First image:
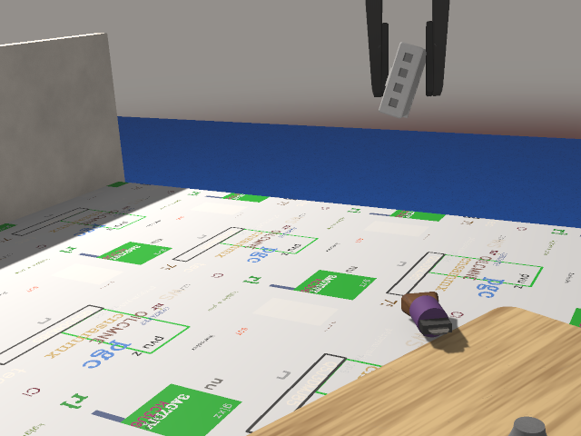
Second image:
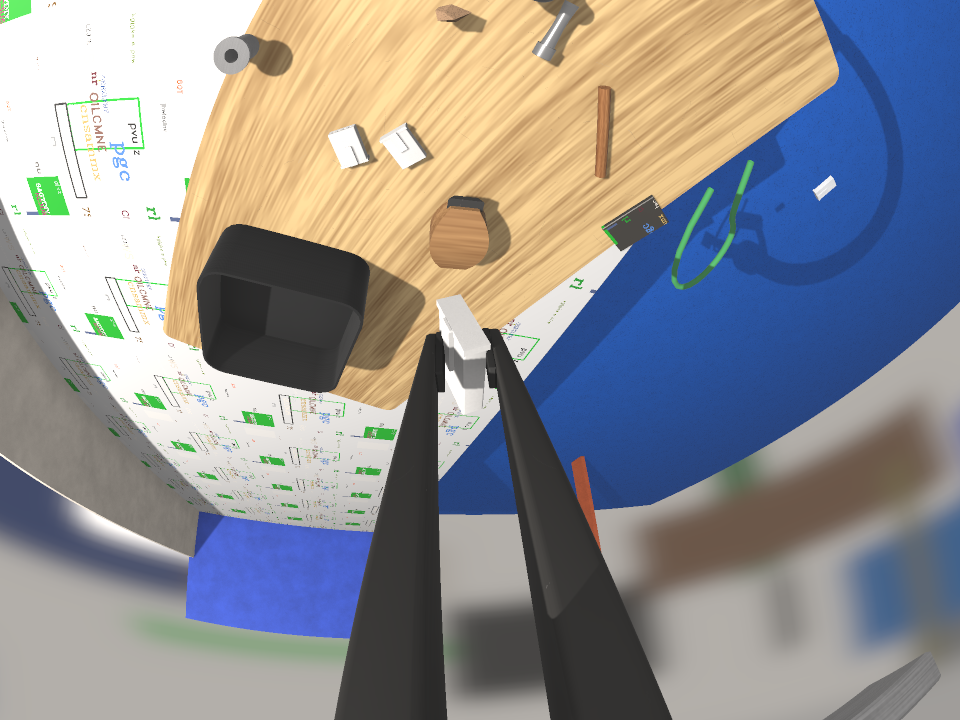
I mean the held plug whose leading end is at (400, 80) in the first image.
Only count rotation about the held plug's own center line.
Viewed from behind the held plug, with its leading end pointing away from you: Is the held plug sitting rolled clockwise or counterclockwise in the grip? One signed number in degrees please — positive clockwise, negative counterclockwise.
-18.0

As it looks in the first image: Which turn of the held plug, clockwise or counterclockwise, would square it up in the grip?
Counterclockwise

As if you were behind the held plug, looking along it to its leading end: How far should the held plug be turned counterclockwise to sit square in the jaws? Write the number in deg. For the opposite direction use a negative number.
-18.0

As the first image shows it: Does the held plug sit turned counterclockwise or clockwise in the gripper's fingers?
Clockwise
